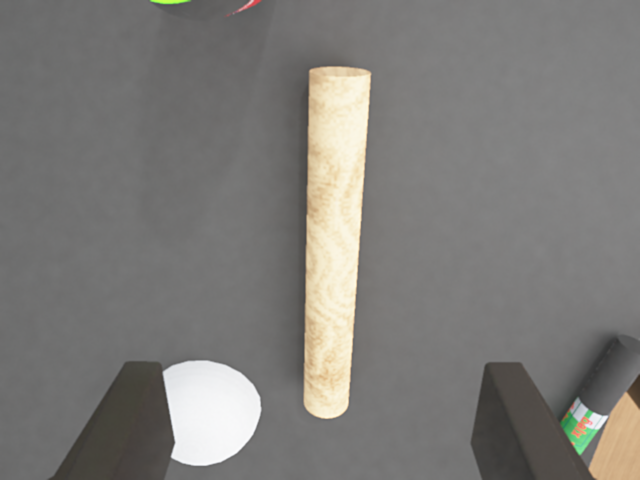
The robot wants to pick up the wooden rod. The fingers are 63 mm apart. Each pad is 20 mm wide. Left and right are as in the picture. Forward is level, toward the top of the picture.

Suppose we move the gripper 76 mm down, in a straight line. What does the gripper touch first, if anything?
Nothing
